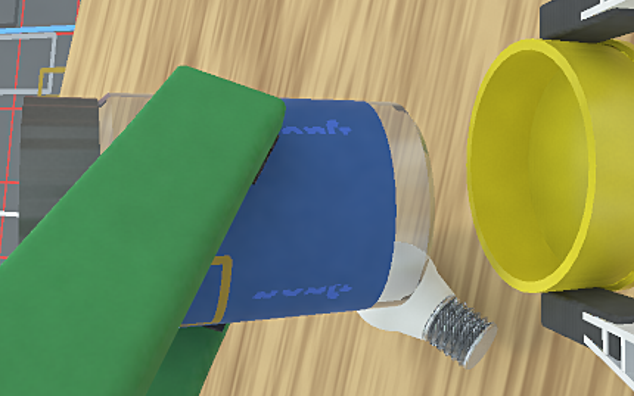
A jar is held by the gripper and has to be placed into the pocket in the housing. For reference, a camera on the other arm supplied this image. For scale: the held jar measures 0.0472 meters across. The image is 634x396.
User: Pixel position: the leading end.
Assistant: [397, 203]
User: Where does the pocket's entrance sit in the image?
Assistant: [522, 165]
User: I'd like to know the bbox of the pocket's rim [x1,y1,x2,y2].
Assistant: [470, 49, 588, 281]
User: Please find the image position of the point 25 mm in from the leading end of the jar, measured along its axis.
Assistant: [289, 206]
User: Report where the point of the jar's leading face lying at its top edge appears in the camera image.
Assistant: [395, 111]
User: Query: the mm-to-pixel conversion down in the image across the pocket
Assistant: 4.3
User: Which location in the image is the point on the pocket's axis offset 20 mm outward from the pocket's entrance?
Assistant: [443, 166]
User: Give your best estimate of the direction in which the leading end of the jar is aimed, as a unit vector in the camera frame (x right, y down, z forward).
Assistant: [0.88, 0.00, 0.48]
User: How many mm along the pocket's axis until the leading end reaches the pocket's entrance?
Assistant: 25.1 mm
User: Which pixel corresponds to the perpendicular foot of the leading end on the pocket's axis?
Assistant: [421, 166]
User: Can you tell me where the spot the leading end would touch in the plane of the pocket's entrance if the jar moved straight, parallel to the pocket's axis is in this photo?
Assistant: [492, 200]
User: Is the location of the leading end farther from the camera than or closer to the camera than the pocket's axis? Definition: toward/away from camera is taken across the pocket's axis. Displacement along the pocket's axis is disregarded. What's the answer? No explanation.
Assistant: Farther
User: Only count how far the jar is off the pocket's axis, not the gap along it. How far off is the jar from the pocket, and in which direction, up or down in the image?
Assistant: 8.2 mm down
